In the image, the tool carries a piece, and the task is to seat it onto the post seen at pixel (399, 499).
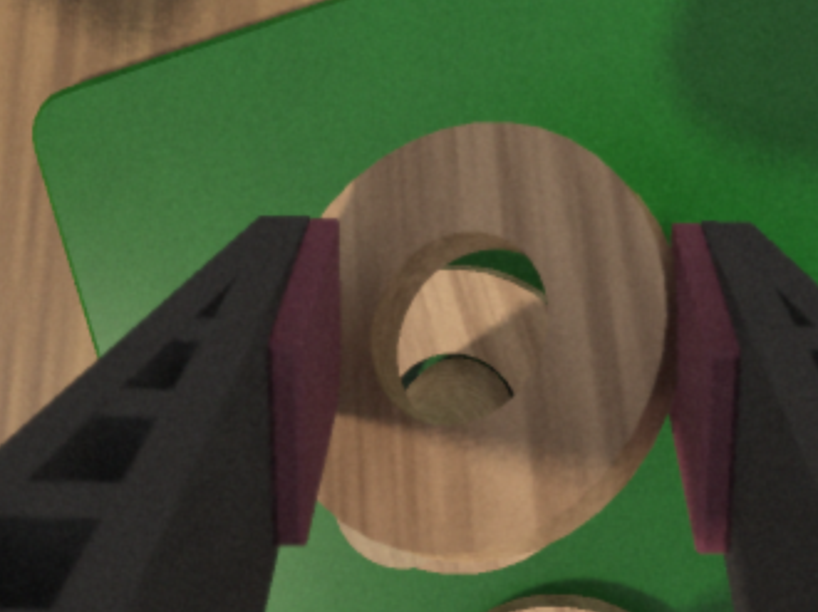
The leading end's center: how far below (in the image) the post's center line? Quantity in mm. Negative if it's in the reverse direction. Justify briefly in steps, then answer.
Leading end at (482, 341), post at (399, 499)
Gap along the axis ≈ 18.0 mm
Pushed straight on, it lands at (507, 309)
Its miss has a component of 193.6 px toward the top of the picture
Scale that way ≈ 10.3 px/mm
Offset = 193.6 / 10.3 = 18.8 mm
Answer: -18.8
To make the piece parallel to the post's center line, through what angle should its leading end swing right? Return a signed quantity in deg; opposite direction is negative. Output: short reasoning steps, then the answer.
Leading end at (482, 341)
10 mm back along its center line: (428, 308)
If it were straight, that would be at (465, 363)
The difference has a component of 39.7 px left
At about 12.44 px/mm, that's 39.7 / 12.44 = 3.2 mm
Its tail end leans asin(3.2 / 10) = 19° that way, so its leading end points right
Answer: -19
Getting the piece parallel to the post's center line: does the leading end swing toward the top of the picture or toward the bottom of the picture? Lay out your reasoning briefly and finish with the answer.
Leading end at (482, 341)
10 mm back along its center line: (428, 308)
If it were straight, that would be at (465, 363)
The difference has a component of 50.3 px toward the top of the picture
At about 12.6 px/mm, that's 50.3 / 12.6 = 4.0 mm
Its tail end leans asin(4.0 / 10) = 24° that way, so its leading end points toward the bottom of the picture
Answer: Up
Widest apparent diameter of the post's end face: 138 px
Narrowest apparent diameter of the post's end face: 132 px
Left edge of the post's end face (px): (333, 497)
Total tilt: 31°
